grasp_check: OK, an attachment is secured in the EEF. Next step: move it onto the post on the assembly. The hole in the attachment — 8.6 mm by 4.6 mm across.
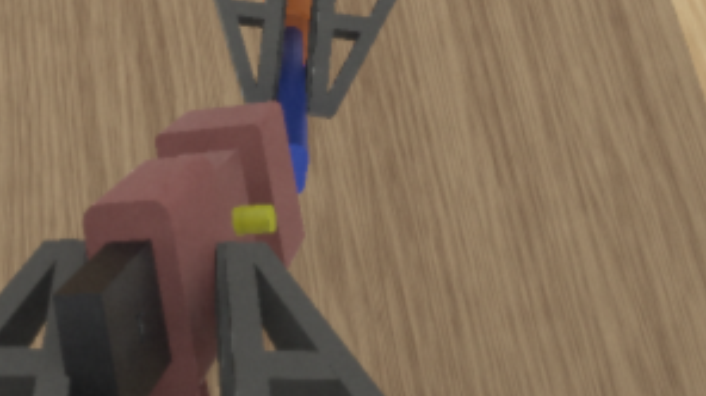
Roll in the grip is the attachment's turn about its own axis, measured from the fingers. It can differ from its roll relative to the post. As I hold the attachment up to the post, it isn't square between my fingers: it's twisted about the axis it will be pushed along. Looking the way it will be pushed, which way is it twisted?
Counterclockwise
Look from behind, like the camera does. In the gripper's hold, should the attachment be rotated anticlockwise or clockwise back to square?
It should be rotated clockwise by 12 degrees.
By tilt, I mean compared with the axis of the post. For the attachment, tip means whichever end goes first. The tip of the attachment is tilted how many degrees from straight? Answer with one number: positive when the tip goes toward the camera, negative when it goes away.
-14°
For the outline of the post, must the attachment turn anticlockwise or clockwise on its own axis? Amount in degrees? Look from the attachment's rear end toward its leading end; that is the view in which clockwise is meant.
Clockwise, 20°
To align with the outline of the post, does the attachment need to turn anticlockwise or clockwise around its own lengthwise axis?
Clockwise
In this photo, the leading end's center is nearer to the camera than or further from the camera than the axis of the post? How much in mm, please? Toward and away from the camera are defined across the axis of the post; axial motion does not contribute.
Nearer, 8 mm
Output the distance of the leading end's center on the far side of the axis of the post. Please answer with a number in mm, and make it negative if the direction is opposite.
-8
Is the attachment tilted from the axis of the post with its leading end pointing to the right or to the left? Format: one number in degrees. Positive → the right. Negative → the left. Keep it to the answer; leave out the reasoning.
13
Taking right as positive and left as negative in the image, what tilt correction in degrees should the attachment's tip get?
-13°
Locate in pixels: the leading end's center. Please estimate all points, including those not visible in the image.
(243, 174)
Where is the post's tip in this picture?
(291, 170)
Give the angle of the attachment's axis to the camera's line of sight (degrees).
24°
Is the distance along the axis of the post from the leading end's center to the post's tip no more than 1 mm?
No
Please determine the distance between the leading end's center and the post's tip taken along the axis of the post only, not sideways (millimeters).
13 mm
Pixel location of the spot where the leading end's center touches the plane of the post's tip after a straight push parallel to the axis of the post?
(247, 118)
